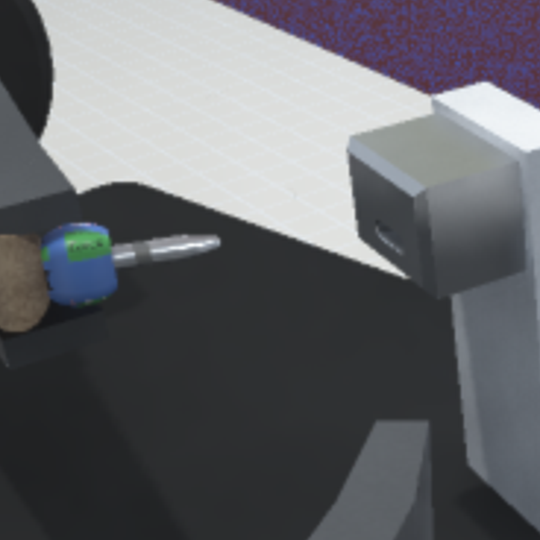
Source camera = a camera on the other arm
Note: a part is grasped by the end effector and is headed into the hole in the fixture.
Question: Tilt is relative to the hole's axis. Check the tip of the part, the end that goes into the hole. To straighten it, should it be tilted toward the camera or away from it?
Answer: Away from it

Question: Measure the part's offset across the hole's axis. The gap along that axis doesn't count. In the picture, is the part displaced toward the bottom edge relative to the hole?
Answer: No

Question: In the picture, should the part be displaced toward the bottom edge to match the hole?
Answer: Yes

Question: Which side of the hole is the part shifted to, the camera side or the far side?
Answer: The far side, 6.1 mm.

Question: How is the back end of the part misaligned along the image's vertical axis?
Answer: Tilted up

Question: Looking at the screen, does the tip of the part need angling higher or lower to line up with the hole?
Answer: Higher

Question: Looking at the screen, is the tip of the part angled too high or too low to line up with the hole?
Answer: Too low
